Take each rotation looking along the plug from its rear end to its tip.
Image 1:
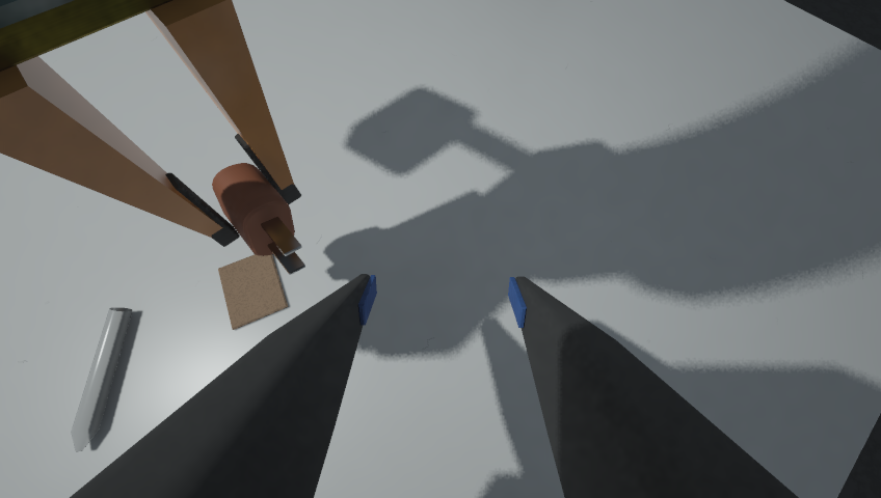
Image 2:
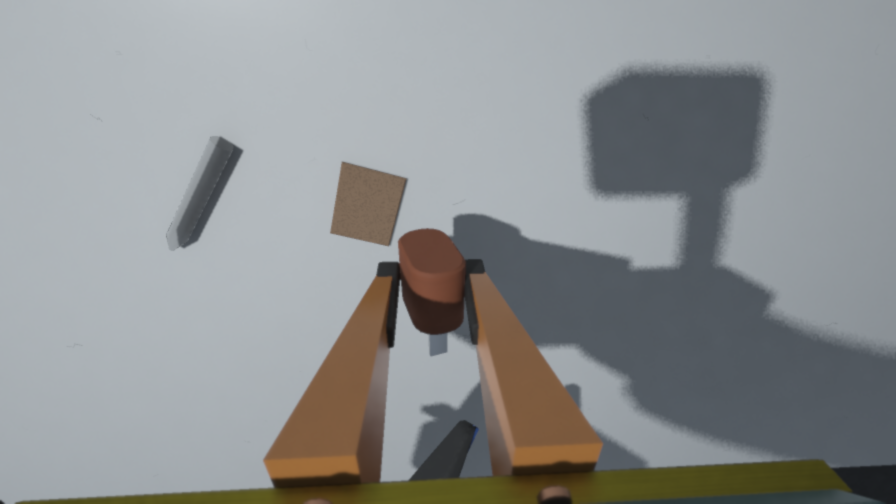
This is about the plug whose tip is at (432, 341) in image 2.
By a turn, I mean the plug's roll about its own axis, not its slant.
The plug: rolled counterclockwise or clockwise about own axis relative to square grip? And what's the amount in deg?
16° counterclockwise
